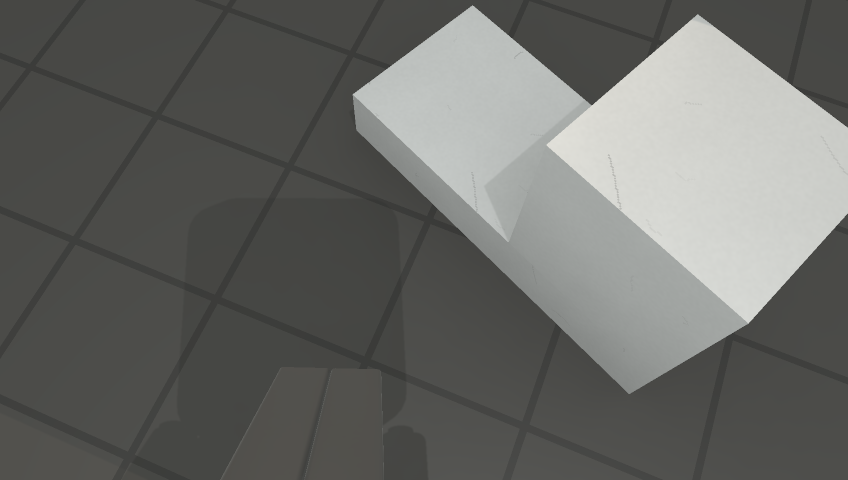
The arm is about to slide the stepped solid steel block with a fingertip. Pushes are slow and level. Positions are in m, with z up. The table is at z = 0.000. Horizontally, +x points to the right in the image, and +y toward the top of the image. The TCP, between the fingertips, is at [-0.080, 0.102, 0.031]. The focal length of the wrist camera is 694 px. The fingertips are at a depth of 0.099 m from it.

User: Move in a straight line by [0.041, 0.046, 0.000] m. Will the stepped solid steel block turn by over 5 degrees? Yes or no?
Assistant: Yes

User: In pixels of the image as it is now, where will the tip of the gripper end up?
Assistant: [586, 151]

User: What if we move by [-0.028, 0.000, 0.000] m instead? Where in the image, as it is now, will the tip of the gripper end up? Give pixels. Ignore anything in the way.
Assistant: [131, 425]
